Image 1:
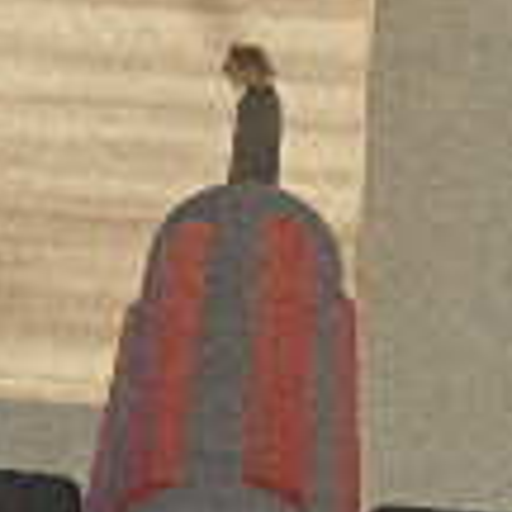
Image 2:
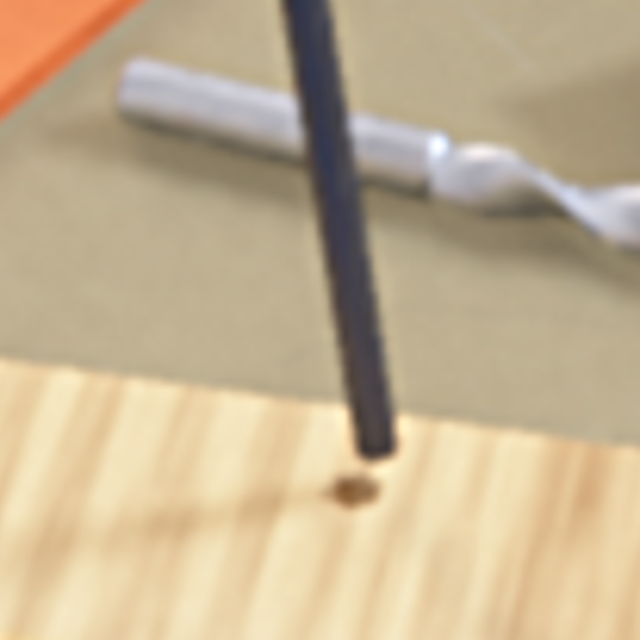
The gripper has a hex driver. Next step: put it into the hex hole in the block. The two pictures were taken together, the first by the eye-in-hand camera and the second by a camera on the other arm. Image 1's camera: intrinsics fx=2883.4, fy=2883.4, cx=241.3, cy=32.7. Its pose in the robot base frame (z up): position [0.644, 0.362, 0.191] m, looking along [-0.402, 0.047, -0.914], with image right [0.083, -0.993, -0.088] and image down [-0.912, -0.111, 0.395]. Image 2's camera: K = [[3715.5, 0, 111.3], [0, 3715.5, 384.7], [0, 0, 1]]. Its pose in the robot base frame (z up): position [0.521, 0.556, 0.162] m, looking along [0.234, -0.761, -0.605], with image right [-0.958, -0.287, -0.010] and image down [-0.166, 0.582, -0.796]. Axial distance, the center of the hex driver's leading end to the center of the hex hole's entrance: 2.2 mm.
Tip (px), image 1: (260, 102)
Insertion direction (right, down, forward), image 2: [0.01, 0.80, 0.61]
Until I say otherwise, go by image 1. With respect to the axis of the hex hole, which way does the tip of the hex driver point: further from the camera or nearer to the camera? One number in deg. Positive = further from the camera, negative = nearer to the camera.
10.6
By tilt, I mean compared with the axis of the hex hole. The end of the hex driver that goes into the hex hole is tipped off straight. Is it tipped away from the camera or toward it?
away
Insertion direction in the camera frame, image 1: [0.09, -0.40, 0.91]
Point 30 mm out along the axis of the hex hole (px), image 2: (367, 102)
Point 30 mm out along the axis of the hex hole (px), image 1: (202, 275)
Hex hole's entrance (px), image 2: (353, 488)
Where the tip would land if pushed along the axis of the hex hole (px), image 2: (377, 480)
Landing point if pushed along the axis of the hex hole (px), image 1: (262, 89)
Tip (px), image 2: (378, 453)
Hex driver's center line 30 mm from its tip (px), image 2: (312, 46)
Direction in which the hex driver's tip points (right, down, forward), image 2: [0.17, 0.84, 0.52]
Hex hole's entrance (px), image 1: (246, 70)
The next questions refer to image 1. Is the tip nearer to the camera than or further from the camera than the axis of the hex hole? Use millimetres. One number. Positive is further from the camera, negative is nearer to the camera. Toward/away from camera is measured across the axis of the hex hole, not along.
1.2
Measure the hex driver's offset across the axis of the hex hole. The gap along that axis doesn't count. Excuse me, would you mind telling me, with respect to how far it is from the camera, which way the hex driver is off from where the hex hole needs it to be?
Too far from the camera
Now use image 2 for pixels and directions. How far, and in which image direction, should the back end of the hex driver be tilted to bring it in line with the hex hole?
9.7° to the right
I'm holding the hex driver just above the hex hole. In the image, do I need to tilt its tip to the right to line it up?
No
